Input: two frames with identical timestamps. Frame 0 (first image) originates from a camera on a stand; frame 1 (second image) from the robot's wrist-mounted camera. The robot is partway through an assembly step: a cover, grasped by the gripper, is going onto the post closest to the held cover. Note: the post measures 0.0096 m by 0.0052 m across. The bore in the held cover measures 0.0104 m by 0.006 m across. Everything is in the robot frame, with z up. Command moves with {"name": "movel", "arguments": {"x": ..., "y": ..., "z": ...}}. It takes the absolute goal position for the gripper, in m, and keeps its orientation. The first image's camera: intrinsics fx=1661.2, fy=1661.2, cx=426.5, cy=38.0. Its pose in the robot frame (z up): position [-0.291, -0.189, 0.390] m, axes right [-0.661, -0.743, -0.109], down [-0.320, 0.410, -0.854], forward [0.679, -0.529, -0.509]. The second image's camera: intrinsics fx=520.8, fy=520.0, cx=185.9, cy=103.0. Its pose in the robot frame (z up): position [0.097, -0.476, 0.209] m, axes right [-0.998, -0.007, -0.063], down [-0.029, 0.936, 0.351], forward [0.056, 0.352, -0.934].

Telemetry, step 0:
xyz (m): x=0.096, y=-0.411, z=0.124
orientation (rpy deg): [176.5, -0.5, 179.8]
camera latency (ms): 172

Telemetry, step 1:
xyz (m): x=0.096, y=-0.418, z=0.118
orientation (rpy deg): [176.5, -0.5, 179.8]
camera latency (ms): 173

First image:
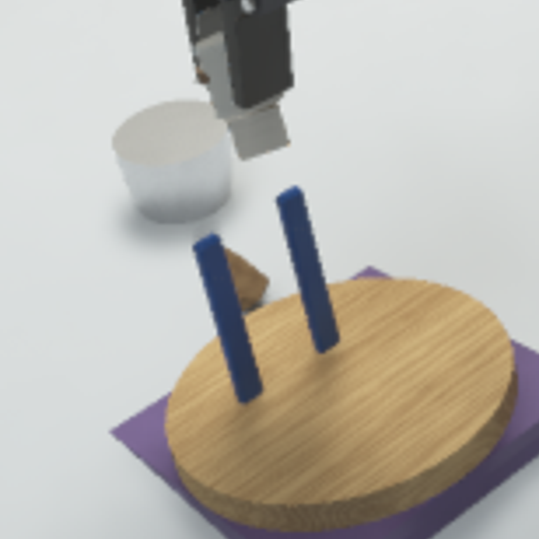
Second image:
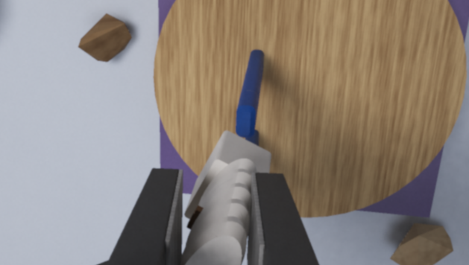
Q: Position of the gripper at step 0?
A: x=0.096, y=-0.411, z=0.124
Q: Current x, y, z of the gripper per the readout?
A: x=0.096, y=-0.418, z=0.118
